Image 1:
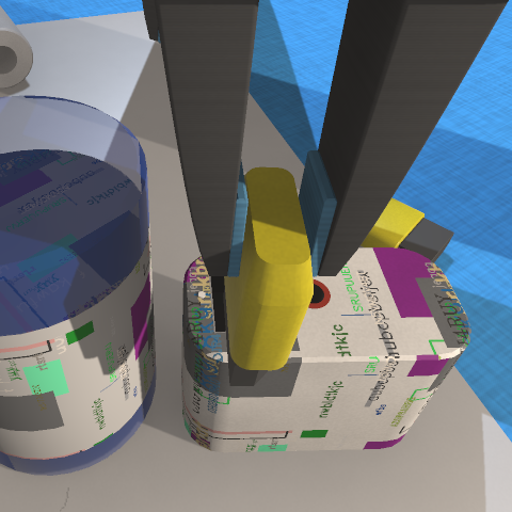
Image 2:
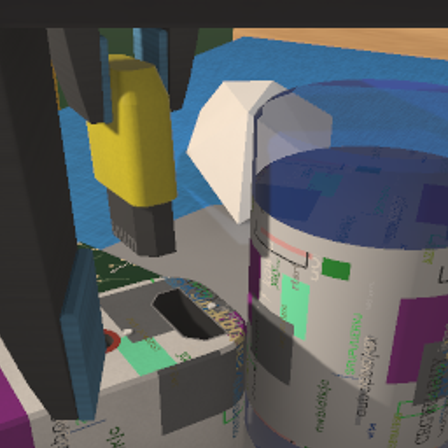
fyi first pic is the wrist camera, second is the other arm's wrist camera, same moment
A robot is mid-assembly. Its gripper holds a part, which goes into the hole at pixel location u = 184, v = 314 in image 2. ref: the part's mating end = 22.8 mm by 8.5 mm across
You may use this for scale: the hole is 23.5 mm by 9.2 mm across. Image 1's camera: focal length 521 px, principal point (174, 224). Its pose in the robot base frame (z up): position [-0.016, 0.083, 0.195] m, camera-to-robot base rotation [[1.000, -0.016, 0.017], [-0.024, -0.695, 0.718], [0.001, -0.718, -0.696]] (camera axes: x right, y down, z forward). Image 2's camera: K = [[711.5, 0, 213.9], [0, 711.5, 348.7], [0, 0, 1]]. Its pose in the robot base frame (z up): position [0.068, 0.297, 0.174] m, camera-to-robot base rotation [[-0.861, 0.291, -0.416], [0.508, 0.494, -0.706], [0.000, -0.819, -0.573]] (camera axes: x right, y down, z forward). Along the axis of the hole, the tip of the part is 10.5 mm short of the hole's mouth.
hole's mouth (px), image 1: (229, 294)
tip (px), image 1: (244, 338)
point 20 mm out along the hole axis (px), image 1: (235, 243)
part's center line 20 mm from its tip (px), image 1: (257, 288)
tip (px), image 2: (140, 241)
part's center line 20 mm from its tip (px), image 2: (131, 162)
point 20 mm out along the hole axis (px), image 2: (182, 238)
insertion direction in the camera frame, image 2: [0.00, 0.82, 0.57]
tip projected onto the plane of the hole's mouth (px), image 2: (143, 278)
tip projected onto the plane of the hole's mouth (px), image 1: (240, 363)
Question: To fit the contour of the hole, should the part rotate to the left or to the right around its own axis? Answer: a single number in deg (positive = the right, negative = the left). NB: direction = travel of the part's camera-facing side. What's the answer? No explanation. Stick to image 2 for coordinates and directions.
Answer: +1
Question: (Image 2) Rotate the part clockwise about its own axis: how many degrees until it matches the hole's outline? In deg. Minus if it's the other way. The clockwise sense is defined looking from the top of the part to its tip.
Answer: -1
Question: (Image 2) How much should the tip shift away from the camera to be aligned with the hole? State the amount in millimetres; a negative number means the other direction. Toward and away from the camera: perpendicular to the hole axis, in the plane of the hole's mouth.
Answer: -18.6
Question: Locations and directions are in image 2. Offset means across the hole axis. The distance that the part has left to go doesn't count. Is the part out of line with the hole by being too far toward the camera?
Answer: No
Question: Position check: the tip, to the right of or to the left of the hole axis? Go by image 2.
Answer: left
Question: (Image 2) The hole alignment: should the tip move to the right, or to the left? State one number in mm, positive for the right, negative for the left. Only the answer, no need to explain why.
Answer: +9.7
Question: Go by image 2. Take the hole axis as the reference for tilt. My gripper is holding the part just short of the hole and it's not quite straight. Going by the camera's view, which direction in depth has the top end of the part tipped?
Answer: Away from the camera
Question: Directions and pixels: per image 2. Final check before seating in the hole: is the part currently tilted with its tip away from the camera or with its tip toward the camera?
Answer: It is tilted with its tip 3° toward the camera.
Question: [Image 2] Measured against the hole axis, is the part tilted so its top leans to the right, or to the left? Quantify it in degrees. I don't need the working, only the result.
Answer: 3° left
